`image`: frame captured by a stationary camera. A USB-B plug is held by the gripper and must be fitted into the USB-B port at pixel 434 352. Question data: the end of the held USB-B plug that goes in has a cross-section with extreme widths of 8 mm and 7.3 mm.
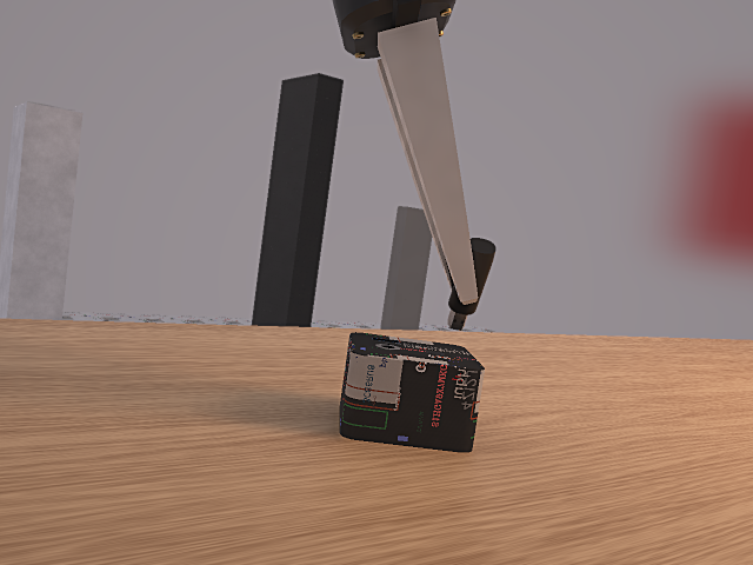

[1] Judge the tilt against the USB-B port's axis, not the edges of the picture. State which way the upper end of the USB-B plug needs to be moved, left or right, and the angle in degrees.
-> Left, 7 degrees

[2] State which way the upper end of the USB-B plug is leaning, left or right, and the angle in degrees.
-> Right, 7 degrees

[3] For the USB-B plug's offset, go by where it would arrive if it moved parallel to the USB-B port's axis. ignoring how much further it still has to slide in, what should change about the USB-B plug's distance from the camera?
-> make it closer

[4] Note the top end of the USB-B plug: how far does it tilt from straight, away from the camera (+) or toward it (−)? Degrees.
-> -32°

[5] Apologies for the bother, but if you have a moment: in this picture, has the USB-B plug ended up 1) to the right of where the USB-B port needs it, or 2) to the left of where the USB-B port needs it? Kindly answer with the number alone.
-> 1

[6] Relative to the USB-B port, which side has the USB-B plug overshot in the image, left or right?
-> Right
